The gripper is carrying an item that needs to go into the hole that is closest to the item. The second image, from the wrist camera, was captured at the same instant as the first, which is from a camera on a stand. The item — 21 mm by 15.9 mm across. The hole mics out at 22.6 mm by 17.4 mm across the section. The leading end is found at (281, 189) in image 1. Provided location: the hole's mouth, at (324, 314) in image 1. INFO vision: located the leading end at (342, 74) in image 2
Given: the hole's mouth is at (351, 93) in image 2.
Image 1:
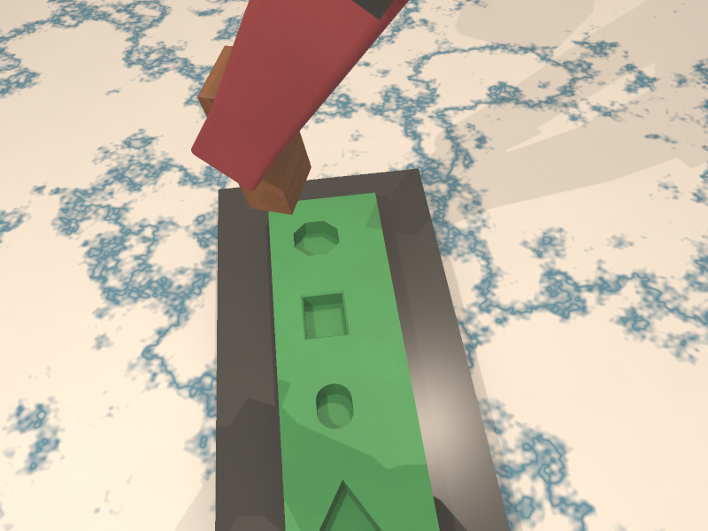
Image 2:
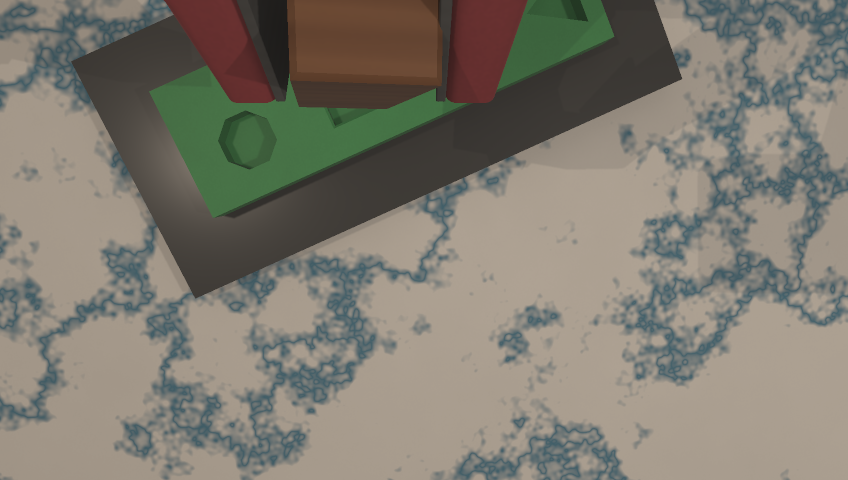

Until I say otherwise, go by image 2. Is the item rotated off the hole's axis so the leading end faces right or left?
Left
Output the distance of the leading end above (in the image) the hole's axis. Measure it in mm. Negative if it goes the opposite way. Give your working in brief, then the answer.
Leading end at (342, 74), hole at (351, 93)
Gap along the axis ≈ 77.8 mm
Pushed straight in, it lands at (363, 116)
Its miss has a component of 23.1 px down in the image
Scale that way ≈ 2.59 px/mm
Offset = 23.1 / 2.59 = 8.9 mm
Answer: -8.9
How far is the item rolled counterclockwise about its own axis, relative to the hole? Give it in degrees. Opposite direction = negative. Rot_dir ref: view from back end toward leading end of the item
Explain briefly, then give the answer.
Across its leading end, its midline runs from (302, 72) to (381, 75)
Matched to the hole, that would run from (306, 90) to (378, 59)
So it's rolled about 24° clockwise
Answer: -24
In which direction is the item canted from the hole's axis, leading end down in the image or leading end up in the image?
Up
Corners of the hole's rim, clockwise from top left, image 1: (302, 295), (341, 291), (347, 333), (306, 337)
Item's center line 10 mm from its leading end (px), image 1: (274, 171)
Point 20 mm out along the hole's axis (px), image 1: (321, 285)
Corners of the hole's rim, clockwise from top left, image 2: (315, 84), (368, 60), (386, 102), (334, 125)
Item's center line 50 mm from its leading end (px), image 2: (364, 29)
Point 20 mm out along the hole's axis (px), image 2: (346, 83)
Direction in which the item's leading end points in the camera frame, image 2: [-0.21, -0.19, 0.96]
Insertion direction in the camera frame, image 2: [-0.05, -0.12, 0.99]
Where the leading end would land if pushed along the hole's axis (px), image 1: (301, 318)
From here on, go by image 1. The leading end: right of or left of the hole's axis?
Left
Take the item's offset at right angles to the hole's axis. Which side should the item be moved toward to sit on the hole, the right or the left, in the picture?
right
